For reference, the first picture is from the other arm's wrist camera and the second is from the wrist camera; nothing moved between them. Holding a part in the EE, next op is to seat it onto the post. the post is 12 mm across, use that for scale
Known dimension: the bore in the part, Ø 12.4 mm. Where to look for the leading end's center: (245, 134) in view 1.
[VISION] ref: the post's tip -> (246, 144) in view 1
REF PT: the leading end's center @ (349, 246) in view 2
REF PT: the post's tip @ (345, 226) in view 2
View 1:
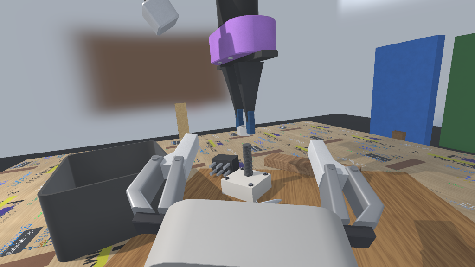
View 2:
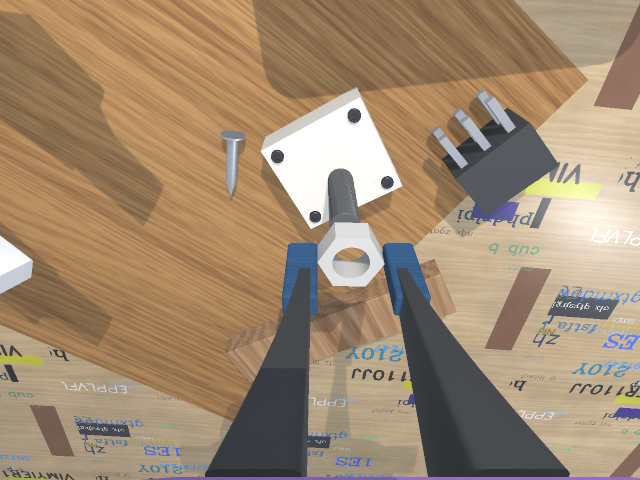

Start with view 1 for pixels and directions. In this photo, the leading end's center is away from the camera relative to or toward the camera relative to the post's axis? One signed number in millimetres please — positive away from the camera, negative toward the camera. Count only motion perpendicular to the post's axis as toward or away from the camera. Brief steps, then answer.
View 1: leading end at (245, 134), post at (246, 144)
View 2: leading end at (349, 246), post at (345, 226)
Let g be the gap along the axis, d the offset away from view 1's camera, and s the offset to the right in view 1
s ≈ -0.3 mm
In view 1 it looks 13.0 mm out along the axis: 0.96 g + 0.27 d = 13.0
In view 2 it looks 0.7 mm across the axis (right is positive): 0.85 d - 0.53 s = 0.7
Solving: g = 13.4 mm, d = 0.6 mm
Answer: 0.6
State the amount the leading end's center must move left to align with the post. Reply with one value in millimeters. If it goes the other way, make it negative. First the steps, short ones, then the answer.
Leading end at (245, 134), post at (246, 144)
Gap along the axis ≈ 13.3 mm
Pushed straight on, it lands at (246, 144)
Its miss has a component of 0.3 px left
Scale that way ≈ 0.77 px/mm
Offset = 0.3 / 0.77 = 0.4 mm
Answer: -0.4
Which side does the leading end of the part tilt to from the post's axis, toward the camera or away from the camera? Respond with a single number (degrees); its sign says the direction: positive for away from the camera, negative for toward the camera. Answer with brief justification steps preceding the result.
If it were straight, the part would be seen about 77° from end-on
It's seen about 77° from end-on
Its back end leans 77 - 77 = 0°
Answer: 0
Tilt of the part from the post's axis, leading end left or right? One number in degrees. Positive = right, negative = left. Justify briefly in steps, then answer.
Leading end at (245, 134)
10 mm back along its center line: (245, 126)
If it were straight, that would be at (245, 126)
The difference has a component of 0.0 px right
At about 0.78 px/mm, that's 0.0 / 0.78 = 0.0 mm
Its back end leans asin(0.0 / 10) = 0° that way
Answer: 0
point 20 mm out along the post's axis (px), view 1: (245, 129)
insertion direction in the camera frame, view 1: [0.07, 0.97, 0.22]
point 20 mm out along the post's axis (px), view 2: (348, 257)
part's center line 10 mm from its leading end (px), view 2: (351, 262)
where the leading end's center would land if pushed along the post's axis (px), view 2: (347, 226)
